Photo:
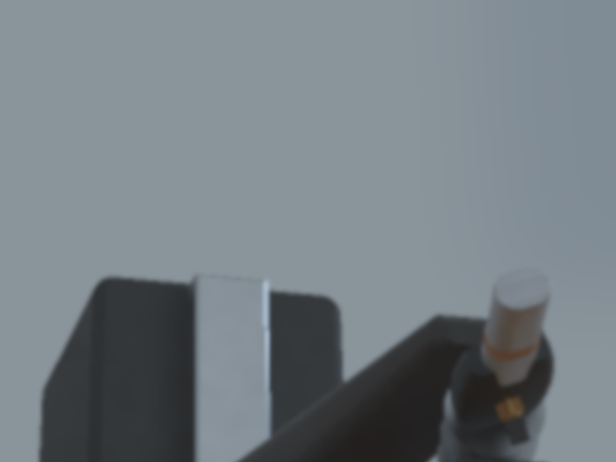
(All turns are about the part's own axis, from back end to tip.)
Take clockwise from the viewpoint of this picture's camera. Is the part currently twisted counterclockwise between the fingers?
Yes

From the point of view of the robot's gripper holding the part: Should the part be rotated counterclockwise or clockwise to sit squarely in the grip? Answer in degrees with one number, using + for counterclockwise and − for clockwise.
15
